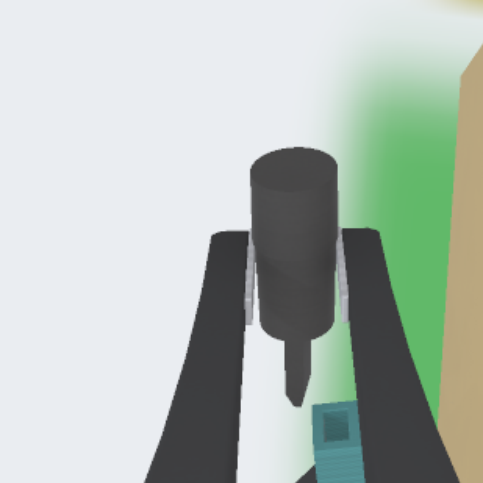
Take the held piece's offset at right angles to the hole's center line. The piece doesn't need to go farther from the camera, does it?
No, it doesn't.
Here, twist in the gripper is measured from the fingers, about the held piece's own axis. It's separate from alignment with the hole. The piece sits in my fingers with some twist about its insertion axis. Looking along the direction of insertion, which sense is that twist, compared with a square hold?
Clockwise
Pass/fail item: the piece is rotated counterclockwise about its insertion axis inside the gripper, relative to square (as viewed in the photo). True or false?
False
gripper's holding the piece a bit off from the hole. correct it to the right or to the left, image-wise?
to the right
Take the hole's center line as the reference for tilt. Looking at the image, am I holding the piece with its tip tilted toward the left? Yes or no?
Yes
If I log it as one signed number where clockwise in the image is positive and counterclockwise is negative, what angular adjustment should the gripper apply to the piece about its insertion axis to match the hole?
-12°
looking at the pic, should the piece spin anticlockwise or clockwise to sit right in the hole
anticlockwise
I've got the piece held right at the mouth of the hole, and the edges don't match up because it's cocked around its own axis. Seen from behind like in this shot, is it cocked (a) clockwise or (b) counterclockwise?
a
